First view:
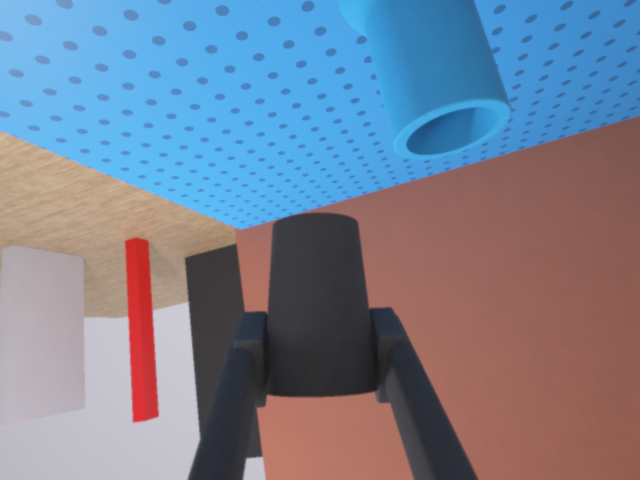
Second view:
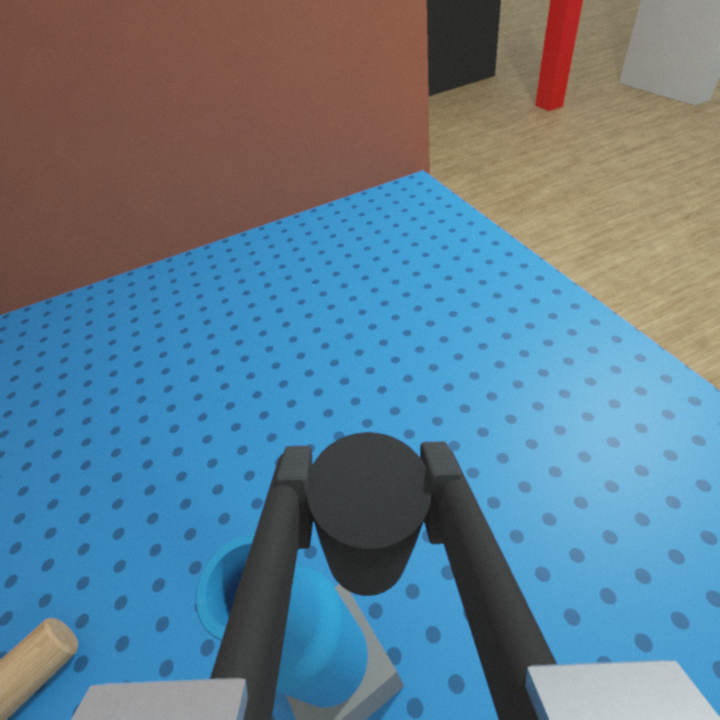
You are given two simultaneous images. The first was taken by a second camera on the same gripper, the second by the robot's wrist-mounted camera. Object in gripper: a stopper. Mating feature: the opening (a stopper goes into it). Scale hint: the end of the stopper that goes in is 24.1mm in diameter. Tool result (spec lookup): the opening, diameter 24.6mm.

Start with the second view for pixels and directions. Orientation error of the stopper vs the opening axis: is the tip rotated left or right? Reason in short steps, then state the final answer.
Tip at (366, 552)
30 mm back along its center line: (368, 503)
If it were straight, that would be at (349, 505)
The difference has a component of 18.3 px right
At about 4.5 px/mm, that's 18.3 / 4.5 = 4.1 mm
Its rear end leans asin(4.1 / 30) = 8° that way, so its tip points left
Final answer: Left
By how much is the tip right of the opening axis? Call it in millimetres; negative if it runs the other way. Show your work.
Tip at (366, 552), opening at (244, 583)
Gap along the axis ≈ 20.2 mm
Pushed straight in, it lands at (375, 574)
Its miss has a component of 130.6 px right
Scale that way ≈ 3.17 px/mm
Offset = 130.6 / 3.17 = 41.2 mm
Final answer: 41.2
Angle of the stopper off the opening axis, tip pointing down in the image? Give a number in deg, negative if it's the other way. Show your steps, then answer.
Tip at (366, 552)
30 mm back along its center line: (368, 503)
If it were straight, that would be at (349, 505)
The difference has a component of 1.3 px up in the image
At about 4.38 px/mm, that's 1.3 / 4.38 = 0.3 mm
Its rear end leans asin(0.3 / 30) = 1° that way, so its tip points down in the image
Final answer: 1
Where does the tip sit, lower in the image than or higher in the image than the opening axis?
Higher
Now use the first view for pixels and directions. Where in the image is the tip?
(315, 226)
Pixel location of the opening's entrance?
(451, 133)
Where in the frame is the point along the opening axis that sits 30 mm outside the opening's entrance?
(481, 237)
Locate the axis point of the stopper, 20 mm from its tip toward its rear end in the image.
(318, 305)
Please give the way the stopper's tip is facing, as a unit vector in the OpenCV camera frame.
[-0.03, -0.96, 0.27]
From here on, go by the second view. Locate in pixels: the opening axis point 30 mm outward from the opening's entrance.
(206, 551)
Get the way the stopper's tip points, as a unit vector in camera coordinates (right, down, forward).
[0.00, 0.68, 0.74]
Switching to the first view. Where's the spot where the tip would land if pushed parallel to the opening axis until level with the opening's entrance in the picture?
(302, 154)
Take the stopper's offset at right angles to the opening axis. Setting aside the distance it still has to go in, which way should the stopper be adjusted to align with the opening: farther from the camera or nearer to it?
Farther
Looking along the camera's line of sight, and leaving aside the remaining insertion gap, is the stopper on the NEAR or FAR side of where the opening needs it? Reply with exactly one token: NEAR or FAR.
NEAR
